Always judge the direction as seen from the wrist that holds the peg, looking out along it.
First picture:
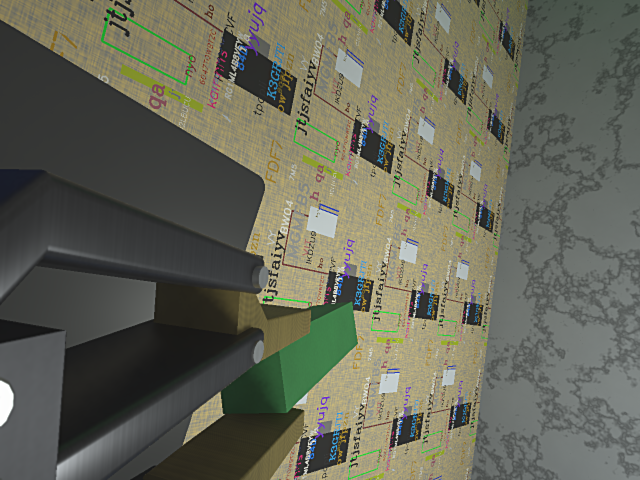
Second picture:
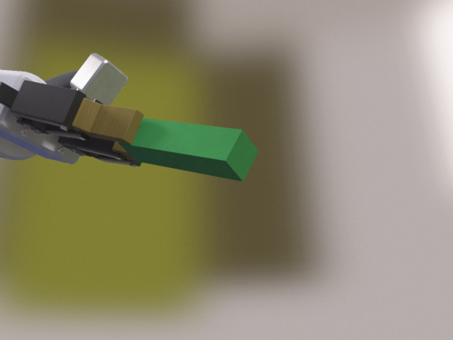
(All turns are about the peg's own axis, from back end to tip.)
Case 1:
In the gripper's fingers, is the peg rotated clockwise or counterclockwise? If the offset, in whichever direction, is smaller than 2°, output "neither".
counterclockwise
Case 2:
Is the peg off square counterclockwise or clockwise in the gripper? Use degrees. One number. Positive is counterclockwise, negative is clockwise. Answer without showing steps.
12
